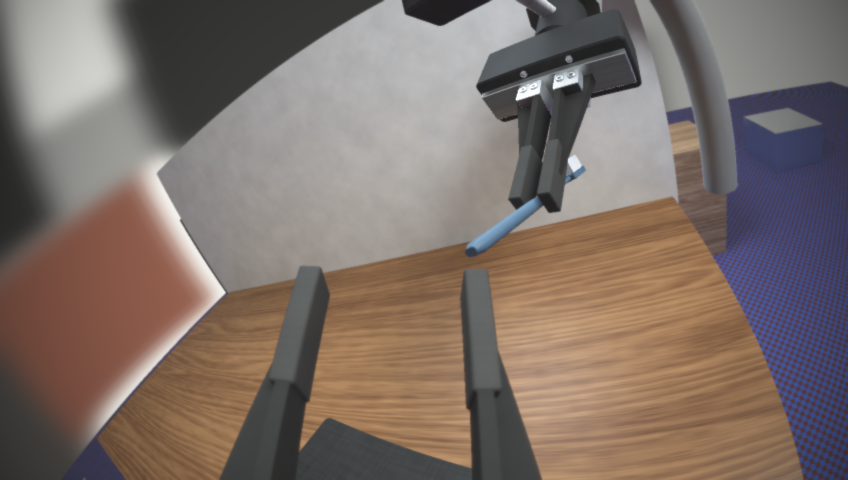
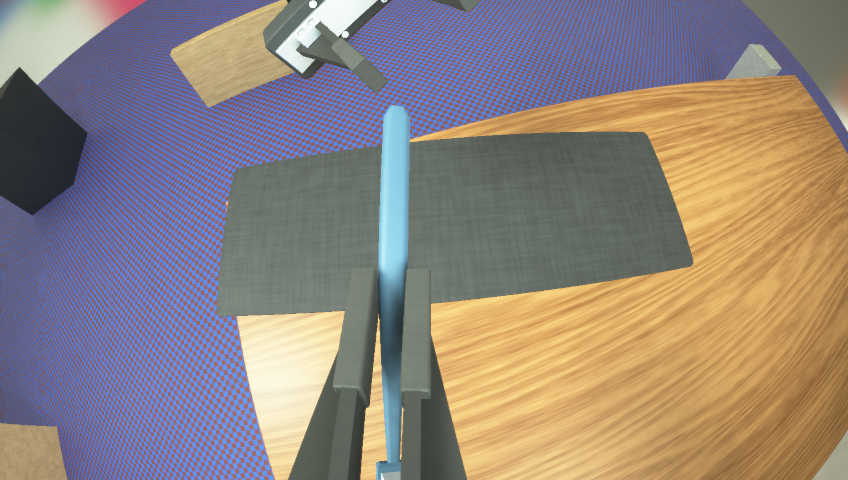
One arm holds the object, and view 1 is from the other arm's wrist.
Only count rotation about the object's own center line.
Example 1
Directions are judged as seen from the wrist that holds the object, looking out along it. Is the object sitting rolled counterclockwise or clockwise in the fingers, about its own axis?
clockwise
